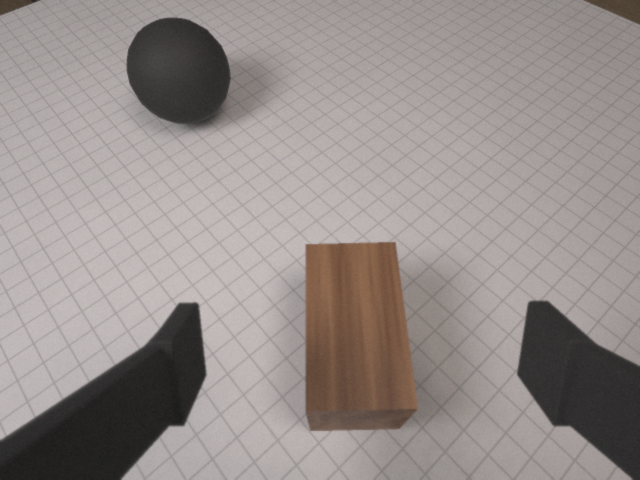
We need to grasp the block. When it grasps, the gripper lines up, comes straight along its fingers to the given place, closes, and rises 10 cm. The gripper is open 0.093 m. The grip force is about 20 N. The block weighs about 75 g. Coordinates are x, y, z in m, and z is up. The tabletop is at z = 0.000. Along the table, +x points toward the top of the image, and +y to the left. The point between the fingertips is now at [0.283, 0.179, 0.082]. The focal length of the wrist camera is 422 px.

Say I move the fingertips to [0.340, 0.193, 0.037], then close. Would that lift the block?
Yes.

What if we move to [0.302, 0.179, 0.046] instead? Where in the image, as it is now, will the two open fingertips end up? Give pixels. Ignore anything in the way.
[233, 325] and [472, 324]

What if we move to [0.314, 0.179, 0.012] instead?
[250, 325] and [446, 324]

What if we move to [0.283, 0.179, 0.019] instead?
[241, 389] and [463, 389]

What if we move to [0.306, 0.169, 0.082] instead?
[244, 271] and [535, 269]
